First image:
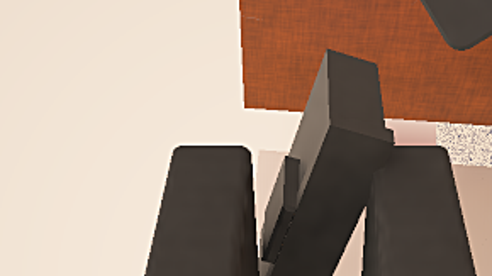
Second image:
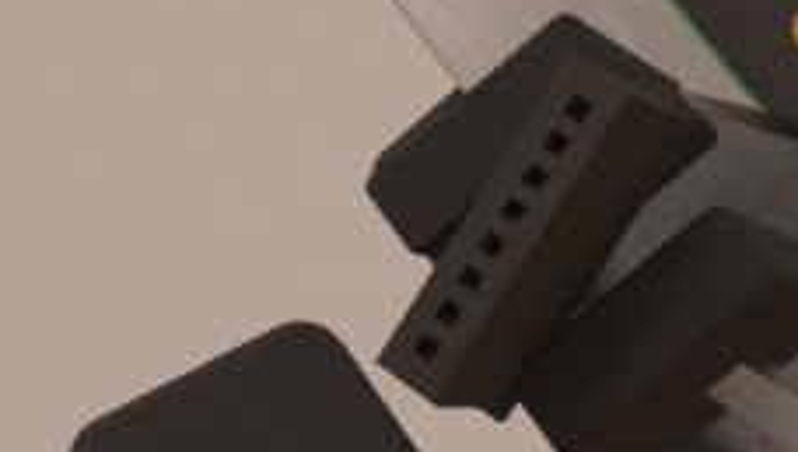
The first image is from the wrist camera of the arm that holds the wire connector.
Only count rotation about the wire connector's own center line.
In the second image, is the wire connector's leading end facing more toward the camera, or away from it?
toward
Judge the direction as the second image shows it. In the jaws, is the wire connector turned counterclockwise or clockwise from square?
counterclockwise
